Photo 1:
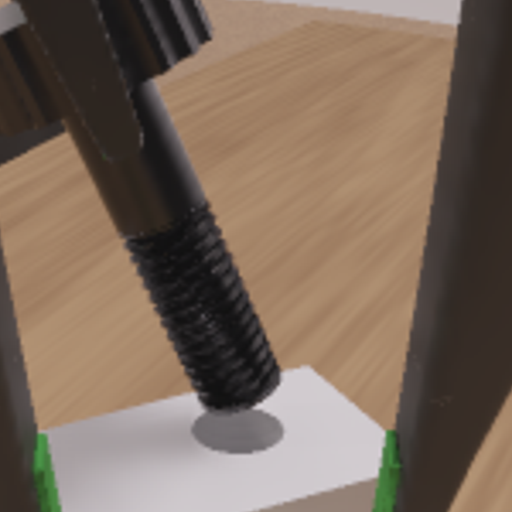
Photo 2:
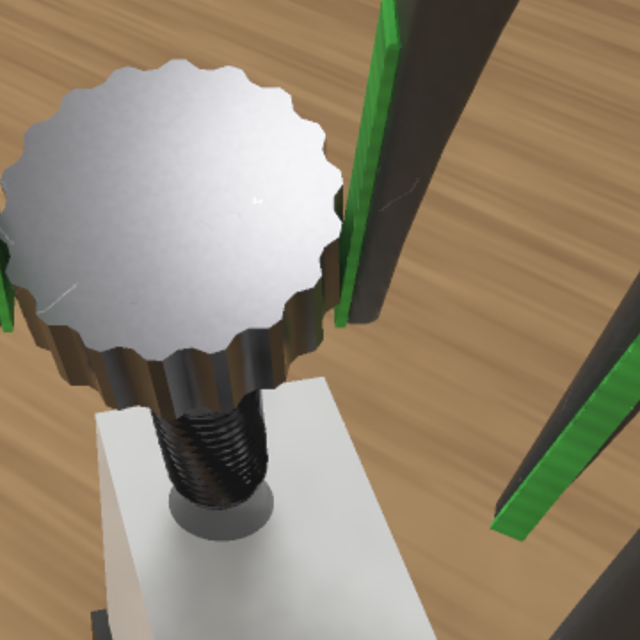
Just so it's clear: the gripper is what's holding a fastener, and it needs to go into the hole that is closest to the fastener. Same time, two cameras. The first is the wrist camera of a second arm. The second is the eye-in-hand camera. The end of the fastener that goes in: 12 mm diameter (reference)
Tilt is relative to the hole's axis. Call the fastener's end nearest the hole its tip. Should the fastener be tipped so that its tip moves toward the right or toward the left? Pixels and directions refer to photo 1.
Its tip should move toward the left.
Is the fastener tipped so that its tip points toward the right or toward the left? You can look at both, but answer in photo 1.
Its tip points toward the right.
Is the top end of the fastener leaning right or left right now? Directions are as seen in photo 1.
Left
